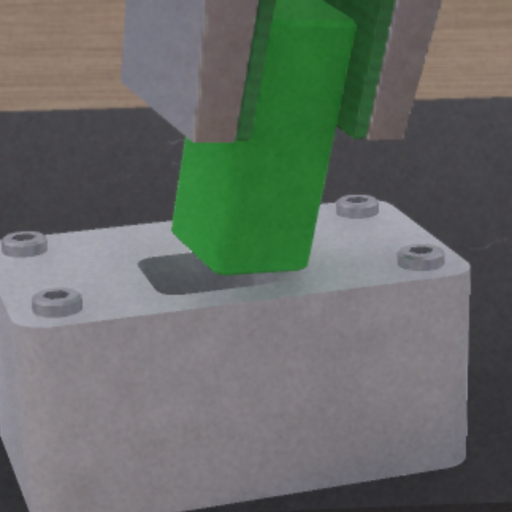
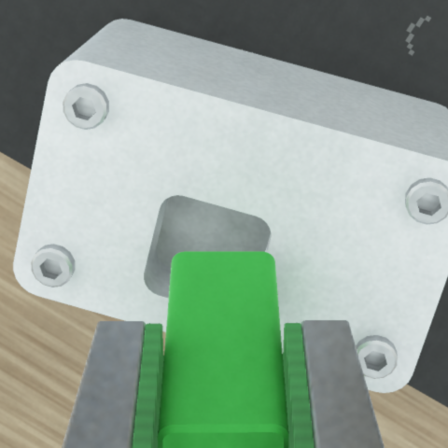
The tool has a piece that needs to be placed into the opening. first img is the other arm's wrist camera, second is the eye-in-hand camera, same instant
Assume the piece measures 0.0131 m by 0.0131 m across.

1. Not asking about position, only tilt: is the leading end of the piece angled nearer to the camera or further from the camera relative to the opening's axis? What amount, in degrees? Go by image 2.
8° nearer

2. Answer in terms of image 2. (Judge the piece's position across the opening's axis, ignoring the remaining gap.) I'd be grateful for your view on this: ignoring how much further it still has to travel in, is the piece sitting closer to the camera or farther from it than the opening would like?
farther

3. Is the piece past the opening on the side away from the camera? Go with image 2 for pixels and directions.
Yes

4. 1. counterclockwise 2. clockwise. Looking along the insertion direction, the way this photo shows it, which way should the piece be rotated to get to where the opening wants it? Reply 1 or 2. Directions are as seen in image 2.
2

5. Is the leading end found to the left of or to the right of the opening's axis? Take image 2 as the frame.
Right

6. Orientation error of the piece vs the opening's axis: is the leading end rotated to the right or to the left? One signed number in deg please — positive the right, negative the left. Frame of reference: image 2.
-10
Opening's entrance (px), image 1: [206, 270]
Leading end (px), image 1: [238, 251]
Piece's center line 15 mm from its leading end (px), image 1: [259, 131]
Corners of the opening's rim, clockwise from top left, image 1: [132, 259], [249, 245], [284, 281], [160, 297]
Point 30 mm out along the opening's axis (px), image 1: [194, 16]
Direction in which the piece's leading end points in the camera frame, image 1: [-0.19, 0.85, 0.50]
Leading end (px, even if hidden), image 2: [223, 290]
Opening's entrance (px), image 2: [206, 256]
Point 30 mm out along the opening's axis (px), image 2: [161, 385]
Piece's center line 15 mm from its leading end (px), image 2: [223, 372]
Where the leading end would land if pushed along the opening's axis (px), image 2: [226, 280]
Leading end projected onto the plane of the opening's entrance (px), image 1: [239, 273]

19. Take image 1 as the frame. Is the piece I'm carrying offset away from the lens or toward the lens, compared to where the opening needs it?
It's offset toward the lens.
